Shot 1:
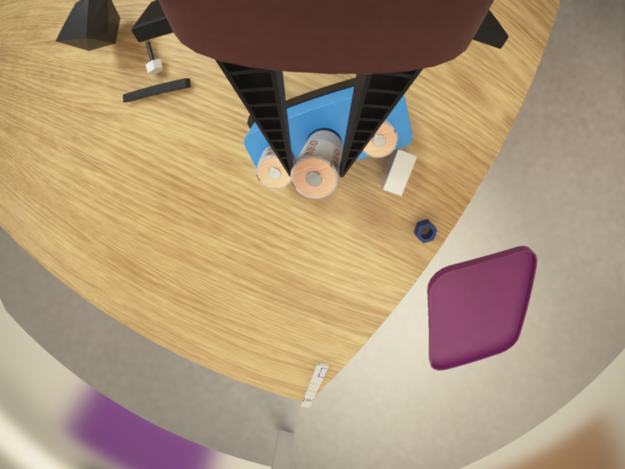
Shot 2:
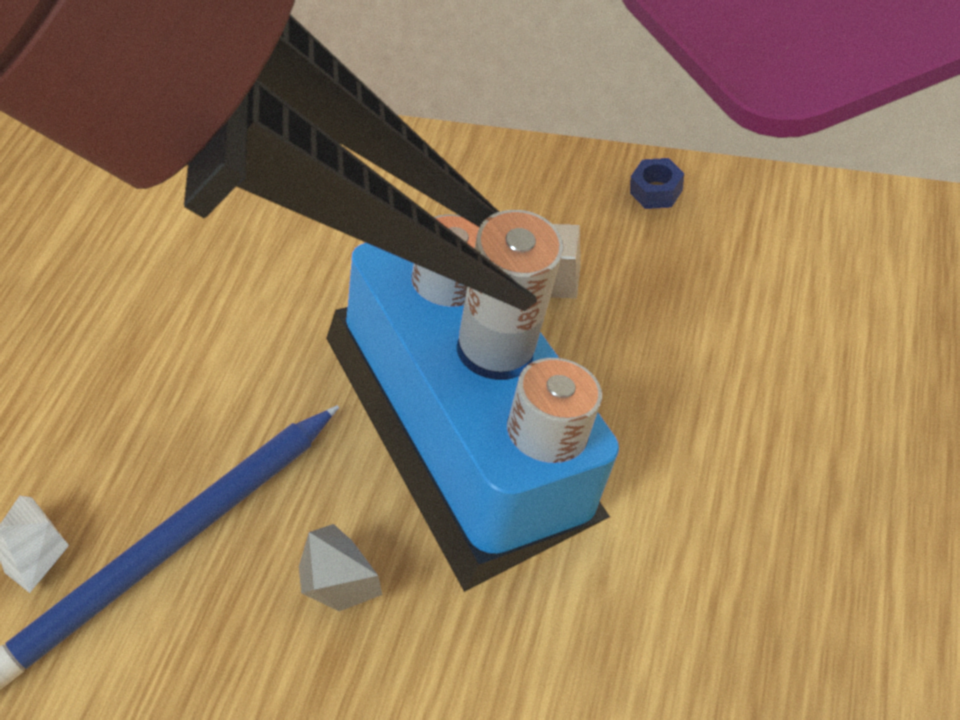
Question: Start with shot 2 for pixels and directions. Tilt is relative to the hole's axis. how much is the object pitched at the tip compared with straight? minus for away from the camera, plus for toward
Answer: -9°
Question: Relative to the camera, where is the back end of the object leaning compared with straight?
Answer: Toward the camera
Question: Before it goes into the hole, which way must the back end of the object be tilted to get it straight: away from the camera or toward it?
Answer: The back end must be tilted 9° away from the camera.
